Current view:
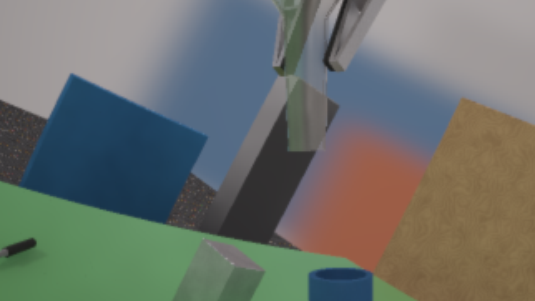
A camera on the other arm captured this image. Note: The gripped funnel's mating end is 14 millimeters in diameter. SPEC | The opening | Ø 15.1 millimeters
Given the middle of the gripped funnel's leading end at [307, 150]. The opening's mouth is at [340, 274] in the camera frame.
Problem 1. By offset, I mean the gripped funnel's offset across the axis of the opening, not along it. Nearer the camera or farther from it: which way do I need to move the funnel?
Nearer the camera.
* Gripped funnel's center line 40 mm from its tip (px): [305, 20]
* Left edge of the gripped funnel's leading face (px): [288, 151]
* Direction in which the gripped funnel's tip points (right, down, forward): [0.02, 0.99, -0.13]
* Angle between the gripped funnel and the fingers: 30 degrees
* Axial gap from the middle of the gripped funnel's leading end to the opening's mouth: 36.1 mm
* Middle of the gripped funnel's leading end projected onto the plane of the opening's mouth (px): [307, 268]
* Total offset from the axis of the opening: 12.3 mm
